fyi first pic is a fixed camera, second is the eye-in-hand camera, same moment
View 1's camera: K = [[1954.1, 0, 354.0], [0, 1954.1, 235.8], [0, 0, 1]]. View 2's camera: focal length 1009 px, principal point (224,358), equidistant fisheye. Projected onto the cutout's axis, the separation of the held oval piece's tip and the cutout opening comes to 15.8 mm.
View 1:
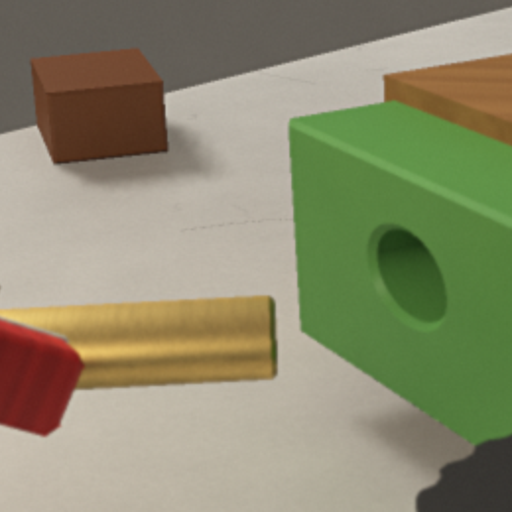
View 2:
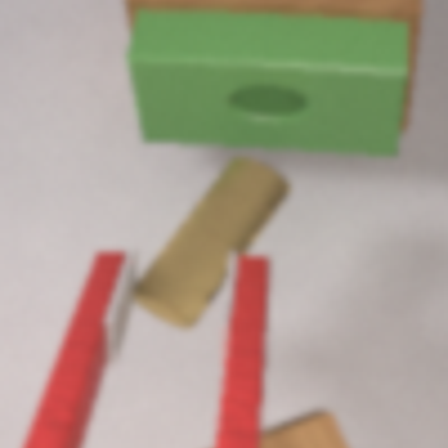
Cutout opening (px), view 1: (405,277)
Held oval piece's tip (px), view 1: (276,336)
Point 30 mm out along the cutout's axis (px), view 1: (148,332)
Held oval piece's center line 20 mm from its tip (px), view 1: (86,346)
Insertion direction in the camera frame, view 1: [0.89, -0.18, 0.43]
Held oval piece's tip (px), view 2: (262,173)
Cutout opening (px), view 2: (268,104)
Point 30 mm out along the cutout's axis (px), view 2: (254,220)
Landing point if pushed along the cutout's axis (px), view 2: (269,115)
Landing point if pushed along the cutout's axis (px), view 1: (407,307)
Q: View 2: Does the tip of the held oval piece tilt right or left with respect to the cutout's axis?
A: Right
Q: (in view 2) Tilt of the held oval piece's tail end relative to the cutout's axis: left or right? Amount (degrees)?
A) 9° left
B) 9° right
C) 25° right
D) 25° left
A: D
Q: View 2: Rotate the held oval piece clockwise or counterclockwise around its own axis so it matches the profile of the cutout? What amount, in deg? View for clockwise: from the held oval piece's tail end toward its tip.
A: Counterclockwise, 2°
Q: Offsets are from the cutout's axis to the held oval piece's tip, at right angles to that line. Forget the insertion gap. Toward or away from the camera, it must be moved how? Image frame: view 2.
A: Toward the camera
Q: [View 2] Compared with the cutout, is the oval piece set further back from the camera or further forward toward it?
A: Further back
